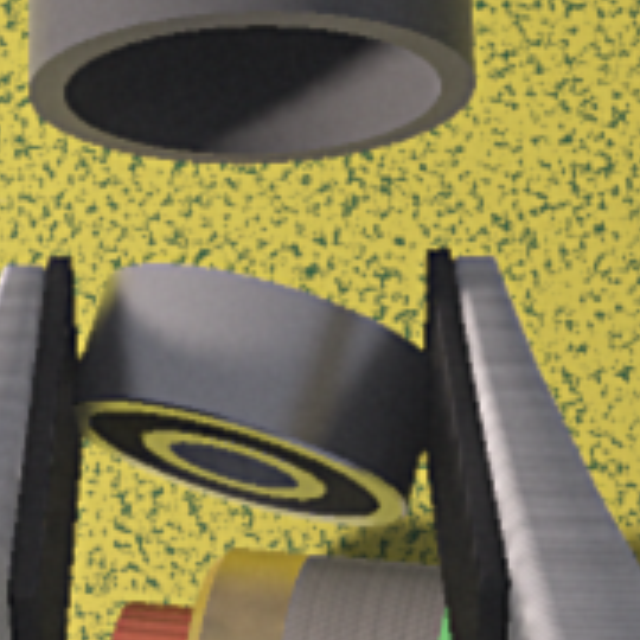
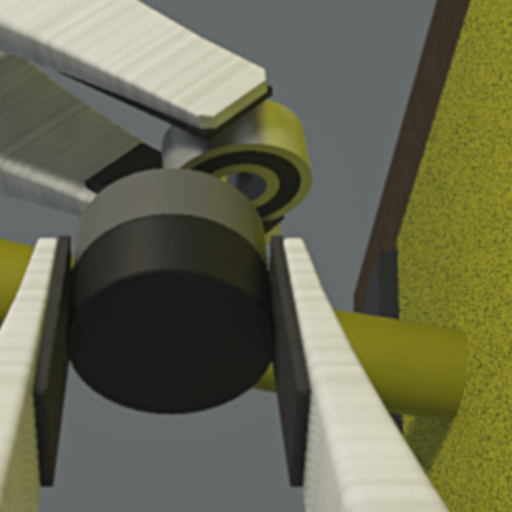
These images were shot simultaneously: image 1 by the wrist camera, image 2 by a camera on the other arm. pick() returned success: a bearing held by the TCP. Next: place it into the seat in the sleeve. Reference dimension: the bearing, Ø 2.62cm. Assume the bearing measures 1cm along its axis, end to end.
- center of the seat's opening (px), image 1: [252, 95]
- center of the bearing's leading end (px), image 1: [273, 335]
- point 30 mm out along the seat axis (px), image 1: [261, 513]
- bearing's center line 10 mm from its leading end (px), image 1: [235, 460]
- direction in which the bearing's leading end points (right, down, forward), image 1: [0.28, -0.92, 0.29]
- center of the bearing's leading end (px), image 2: [239, 188]
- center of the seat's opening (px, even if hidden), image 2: [170, 244]
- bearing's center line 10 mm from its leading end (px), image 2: [232, 144]
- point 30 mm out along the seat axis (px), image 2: [169, 140]
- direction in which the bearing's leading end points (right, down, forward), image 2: [0.08, 0.84, -0.53]
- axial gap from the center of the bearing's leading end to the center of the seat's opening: 15 mm
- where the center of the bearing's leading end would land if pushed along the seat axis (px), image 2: [243, 241]
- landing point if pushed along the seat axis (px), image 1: [268, 149]

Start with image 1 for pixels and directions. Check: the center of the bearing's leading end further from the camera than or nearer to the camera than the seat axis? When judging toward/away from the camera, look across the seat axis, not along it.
further

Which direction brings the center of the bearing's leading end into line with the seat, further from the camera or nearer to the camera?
nearer

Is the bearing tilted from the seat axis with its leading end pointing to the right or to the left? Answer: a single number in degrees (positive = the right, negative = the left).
17

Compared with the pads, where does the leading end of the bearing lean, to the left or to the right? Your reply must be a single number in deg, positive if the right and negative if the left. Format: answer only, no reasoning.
18

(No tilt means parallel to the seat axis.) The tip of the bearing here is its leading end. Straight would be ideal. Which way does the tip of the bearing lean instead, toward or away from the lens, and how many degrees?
Away from the lens, 3°
